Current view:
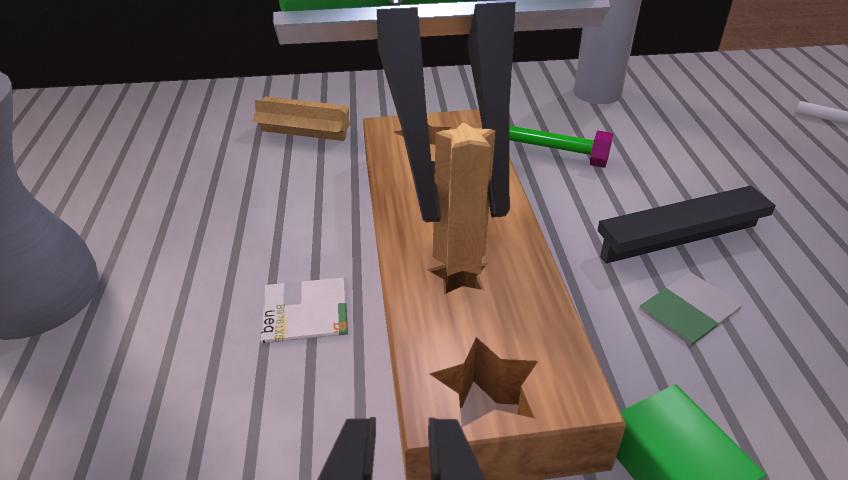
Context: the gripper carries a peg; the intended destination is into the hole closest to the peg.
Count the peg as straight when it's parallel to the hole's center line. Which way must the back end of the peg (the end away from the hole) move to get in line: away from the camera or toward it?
Toward it
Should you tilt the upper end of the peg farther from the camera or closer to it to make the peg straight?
closer
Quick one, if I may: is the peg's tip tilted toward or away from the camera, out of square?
Toward
